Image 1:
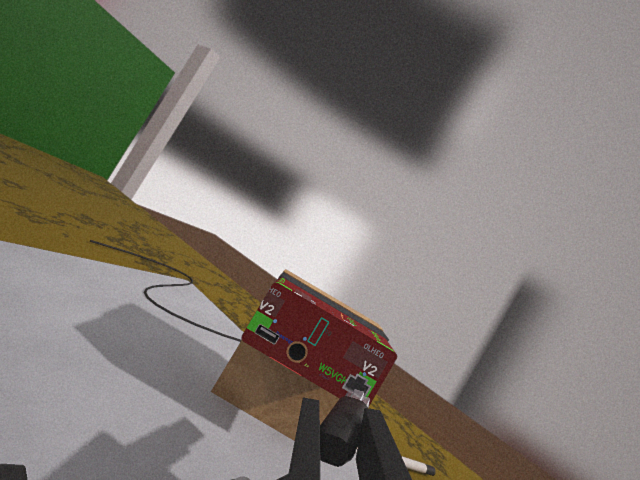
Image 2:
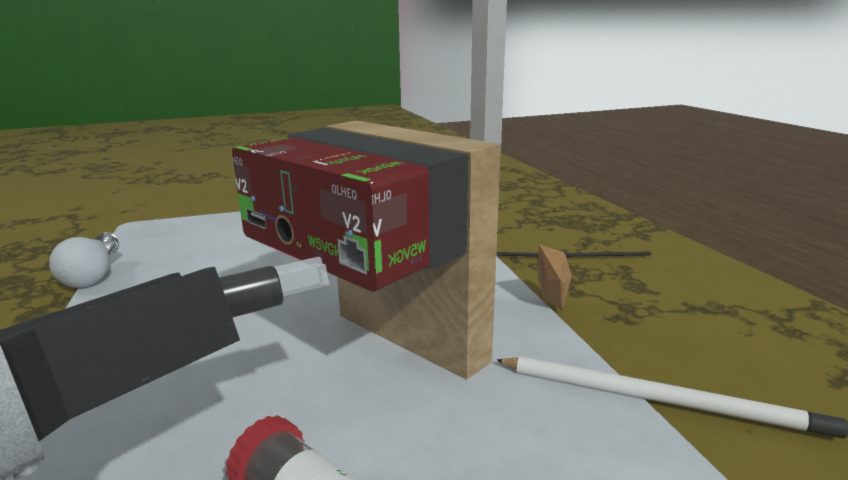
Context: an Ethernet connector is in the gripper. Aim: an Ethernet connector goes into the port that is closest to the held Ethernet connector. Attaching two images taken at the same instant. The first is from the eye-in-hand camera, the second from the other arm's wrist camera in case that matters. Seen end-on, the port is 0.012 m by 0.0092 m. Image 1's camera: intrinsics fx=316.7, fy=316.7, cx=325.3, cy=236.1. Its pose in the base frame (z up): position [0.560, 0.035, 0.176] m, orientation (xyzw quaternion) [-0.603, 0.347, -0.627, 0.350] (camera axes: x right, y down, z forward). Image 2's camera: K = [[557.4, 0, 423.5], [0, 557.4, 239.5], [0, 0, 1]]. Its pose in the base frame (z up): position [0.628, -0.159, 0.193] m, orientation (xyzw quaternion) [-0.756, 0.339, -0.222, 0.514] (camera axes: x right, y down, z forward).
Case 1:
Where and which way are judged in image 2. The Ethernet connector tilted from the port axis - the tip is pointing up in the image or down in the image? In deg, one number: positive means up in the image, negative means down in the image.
-8
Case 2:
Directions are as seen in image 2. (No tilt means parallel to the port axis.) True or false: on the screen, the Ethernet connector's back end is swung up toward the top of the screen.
True
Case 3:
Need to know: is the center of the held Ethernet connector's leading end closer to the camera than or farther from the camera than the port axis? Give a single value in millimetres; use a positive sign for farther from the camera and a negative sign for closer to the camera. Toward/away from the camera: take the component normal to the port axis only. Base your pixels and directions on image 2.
1.0
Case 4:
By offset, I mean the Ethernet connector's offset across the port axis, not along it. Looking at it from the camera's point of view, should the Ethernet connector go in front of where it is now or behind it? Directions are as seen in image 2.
front
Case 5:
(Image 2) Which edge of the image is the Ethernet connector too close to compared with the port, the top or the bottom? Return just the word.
bottom
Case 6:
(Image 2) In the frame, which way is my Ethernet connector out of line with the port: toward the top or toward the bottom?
bottom
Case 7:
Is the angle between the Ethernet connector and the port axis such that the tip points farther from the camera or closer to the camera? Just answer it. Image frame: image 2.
closer
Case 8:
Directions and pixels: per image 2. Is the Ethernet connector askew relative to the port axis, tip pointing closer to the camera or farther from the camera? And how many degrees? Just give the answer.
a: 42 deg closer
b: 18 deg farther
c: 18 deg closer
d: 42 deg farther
c
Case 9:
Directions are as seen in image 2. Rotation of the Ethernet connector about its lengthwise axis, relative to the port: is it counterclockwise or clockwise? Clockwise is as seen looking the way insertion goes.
counterclockwise
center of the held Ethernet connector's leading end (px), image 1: (357, 401)
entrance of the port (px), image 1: (356, 387)
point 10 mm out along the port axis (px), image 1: (359, 395)
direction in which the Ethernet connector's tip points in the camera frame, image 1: [0.27, 0.17, 0.95]
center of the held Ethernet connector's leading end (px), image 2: (322, 273)
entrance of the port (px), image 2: (352, 256)
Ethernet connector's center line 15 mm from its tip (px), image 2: (276, 284)
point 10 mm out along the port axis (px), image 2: (328, 265)
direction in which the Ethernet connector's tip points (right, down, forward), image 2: [0.88, -0.21, 0.43]
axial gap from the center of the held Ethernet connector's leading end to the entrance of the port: 12.5 mm
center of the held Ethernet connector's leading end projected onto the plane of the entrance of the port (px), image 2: (352, 261)
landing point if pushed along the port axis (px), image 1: (354, 390)
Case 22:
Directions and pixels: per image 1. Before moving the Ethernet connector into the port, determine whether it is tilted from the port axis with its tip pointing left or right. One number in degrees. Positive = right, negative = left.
14
